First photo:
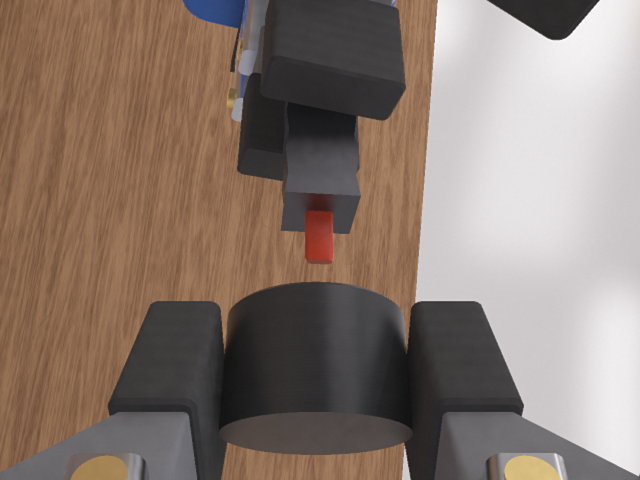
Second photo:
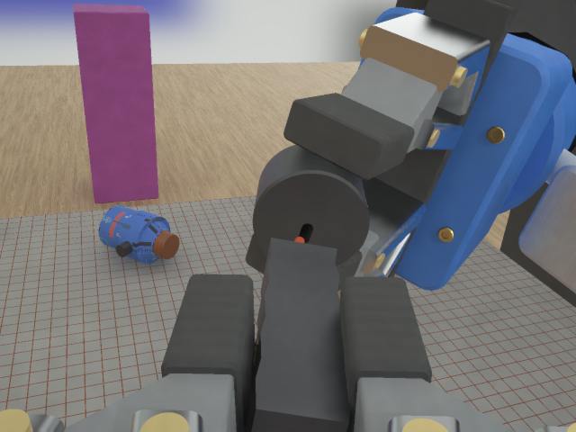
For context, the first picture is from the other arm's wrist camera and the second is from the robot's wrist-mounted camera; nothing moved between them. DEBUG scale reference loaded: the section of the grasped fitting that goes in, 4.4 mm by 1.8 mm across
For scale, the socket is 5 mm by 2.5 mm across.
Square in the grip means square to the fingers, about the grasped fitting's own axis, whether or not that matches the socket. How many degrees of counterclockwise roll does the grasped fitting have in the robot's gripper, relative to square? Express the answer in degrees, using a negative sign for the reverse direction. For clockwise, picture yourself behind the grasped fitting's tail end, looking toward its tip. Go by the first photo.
-10
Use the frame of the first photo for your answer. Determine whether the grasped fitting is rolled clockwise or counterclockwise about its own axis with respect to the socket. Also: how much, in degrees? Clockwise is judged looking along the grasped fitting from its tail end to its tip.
Counterclockwise, 6°
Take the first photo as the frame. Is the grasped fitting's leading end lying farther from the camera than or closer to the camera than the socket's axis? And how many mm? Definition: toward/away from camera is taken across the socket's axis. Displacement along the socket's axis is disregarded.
Farther, 2.3 mm
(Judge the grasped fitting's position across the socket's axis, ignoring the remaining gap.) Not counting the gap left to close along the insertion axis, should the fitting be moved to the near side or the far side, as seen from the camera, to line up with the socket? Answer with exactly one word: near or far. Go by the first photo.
near
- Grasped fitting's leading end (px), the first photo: (319, 261)
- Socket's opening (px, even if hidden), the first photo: (299, 319)
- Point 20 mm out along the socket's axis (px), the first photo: (301, 200)
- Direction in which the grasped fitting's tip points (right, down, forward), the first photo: [0.01, 0.87, -0.50]
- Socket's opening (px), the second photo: (305, 233)
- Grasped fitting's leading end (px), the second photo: (298, 245)
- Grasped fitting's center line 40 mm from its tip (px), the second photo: (294, 412)
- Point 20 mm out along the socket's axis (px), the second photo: (305, 290)
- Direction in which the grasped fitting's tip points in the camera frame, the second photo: [0.03, -0.47, 0.88]
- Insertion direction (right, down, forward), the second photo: [0.03, -0.47, 0.88]
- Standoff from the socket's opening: 10.4 mm
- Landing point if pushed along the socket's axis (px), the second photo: (298, 219)
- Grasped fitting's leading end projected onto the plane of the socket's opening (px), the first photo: (319, 325)
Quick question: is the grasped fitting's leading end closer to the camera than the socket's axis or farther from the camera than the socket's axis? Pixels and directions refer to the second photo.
Closer
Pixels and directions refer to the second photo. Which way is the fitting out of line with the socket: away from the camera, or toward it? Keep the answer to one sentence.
It is out of line toward the camera.
